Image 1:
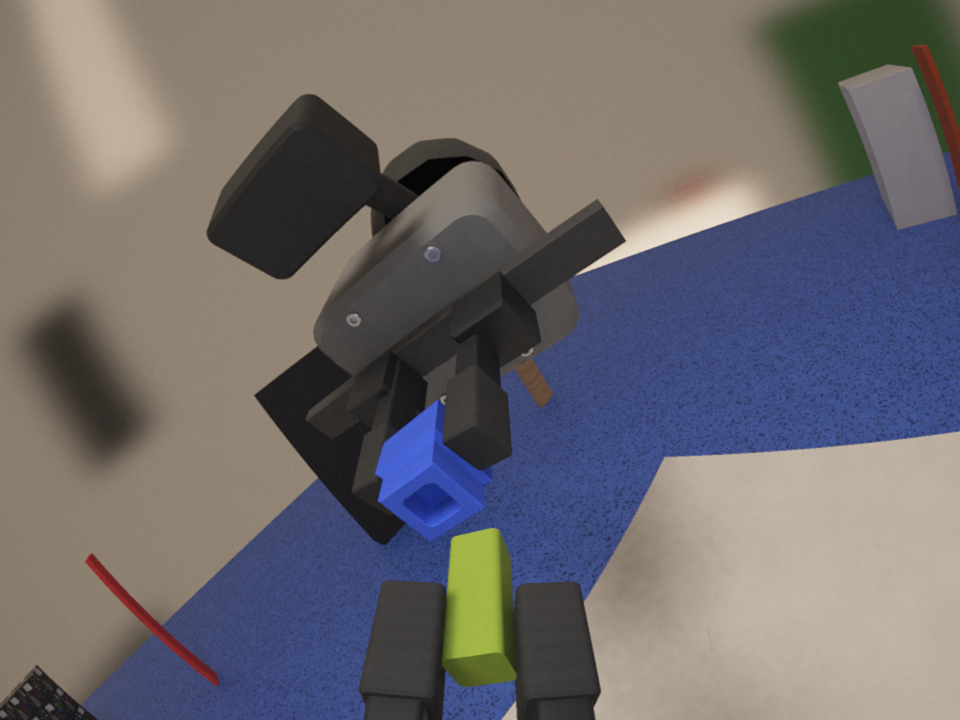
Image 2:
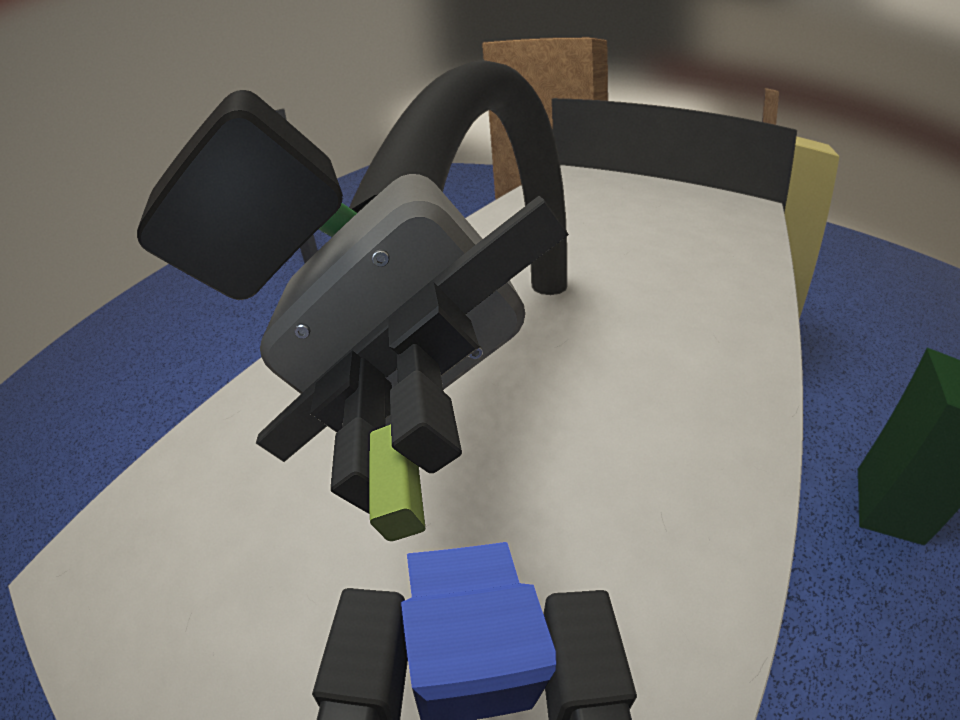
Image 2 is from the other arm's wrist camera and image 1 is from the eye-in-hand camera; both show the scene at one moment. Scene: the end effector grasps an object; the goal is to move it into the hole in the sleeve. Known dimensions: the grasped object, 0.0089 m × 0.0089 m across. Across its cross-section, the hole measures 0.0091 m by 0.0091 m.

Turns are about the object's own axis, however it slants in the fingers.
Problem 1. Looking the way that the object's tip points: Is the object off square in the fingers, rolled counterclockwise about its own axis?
Yes
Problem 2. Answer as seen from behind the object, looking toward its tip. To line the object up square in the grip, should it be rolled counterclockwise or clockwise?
Clockwise
